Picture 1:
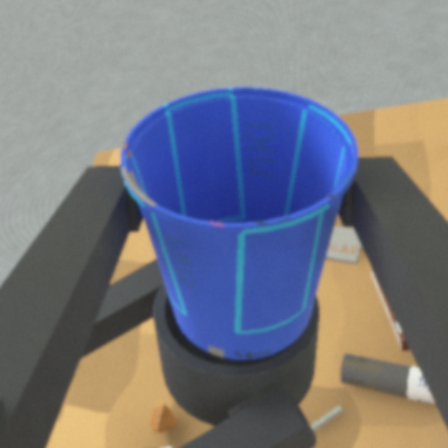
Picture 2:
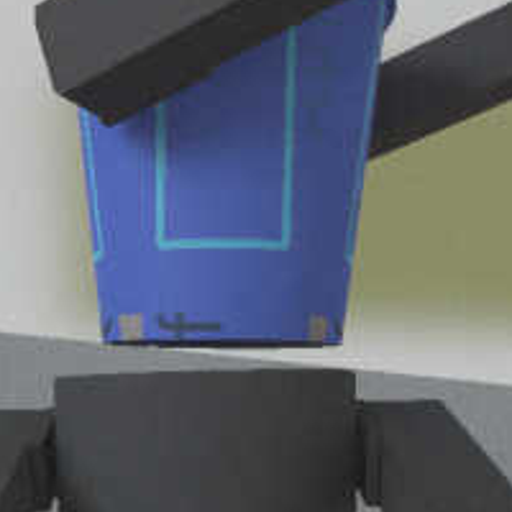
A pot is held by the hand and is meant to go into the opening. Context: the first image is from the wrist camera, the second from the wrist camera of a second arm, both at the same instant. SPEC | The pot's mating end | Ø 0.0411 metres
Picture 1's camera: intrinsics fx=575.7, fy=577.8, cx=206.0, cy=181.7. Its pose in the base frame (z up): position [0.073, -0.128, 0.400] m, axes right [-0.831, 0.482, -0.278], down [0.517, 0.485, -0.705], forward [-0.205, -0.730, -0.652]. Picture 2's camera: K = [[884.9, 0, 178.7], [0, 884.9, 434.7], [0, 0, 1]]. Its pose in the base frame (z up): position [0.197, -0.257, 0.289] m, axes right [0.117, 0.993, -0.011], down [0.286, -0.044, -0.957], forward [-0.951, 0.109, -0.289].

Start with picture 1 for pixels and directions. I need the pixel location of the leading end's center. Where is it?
(242,300)

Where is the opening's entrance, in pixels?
(235,305)

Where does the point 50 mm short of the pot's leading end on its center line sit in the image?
(238,166)

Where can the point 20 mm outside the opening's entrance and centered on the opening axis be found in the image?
(233,258)

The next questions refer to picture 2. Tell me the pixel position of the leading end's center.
(221,344)

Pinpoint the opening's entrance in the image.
(203,374)

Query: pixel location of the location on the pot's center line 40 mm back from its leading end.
(224,108)

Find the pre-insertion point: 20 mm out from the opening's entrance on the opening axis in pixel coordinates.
(200,257)

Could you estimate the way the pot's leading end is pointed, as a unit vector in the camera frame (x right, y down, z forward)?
[-0.01, 1.00, 0.06]

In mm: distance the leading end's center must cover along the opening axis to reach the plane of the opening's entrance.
5.1 mm

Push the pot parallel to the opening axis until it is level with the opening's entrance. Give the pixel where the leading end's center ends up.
(221,374)

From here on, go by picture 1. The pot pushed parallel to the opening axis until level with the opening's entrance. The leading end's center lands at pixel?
(242,311)

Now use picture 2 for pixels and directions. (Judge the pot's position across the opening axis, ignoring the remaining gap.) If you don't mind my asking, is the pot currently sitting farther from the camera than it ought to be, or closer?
farther

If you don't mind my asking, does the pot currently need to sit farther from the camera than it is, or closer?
closer

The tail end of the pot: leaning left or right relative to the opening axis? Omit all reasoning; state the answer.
right

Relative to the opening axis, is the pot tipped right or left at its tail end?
right
